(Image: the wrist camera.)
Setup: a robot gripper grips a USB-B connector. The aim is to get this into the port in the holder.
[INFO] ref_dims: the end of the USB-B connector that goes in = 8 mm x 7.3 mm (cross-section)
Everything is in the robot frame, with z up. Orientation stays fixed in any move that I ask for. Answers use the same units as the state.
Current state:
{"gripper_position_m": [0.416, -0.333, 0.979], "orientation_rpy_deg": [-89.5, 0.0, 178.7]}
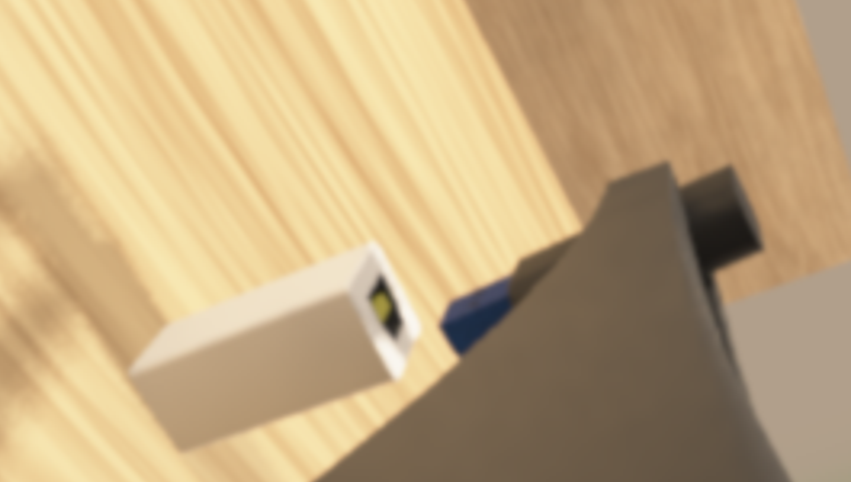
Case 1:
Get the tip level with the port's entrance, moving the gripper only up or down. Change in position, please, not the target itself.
[0.000, 0.000, -0.007]

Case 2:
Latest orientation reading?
[-89.5, 0.0, 178.7]
